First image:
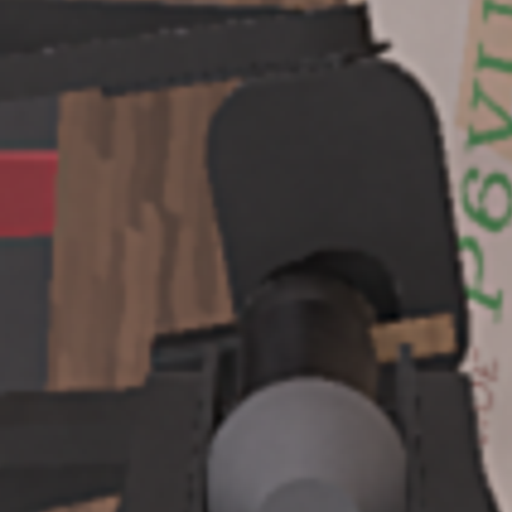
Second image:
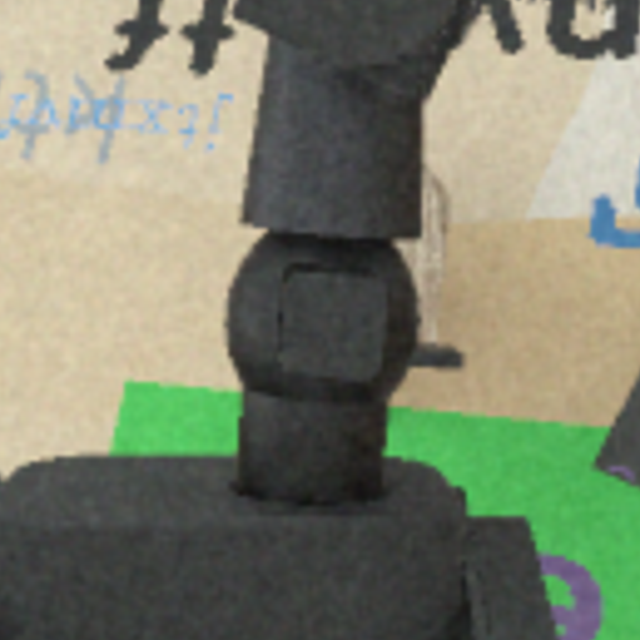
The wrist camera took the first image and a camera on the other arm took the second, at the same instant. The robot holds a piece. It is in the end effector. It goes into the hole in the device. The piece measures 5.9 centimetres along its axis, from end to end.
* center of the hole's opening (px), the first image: (340, 310)
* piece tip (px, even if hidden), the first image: (306, 309)
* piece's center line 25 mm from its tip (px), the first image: (306, 382)
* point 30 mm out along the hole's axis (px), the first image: (342, 376)
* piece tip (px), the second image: (307, 488)
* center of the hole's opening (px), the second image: (315, 485)
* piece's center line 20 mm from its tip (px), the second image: (329, 240)
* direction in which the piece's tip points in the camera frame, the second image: [-0.08, 0.98, 0.19]
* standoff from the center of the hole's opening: 1 mm
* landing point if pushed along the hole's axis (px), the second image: (307, 495)
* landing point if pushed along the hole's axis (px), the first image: (306, 308)
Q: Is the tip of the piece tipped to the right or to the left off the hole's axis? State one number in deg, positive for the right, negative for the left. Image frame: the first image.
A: -1
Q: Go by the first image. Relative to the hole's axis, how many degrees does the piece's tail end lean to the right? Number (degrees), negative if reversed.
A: +1
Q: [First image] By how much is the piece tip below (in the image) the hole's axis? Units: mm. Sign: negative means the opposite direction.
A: 0
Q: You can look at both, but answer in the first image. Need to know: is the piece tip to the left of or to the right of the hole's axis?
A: left
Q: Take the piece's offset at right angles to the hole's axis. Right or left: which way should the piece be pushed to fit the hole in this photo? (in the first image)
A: It should be pushed to the right.
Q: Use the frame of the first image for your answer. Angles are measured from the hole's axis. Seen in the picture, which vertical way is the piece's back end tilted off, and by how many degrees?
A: Down, 4°
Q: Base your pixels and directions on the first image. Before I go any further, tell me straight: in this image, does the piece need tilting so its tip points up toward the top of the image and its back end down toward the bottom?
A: No
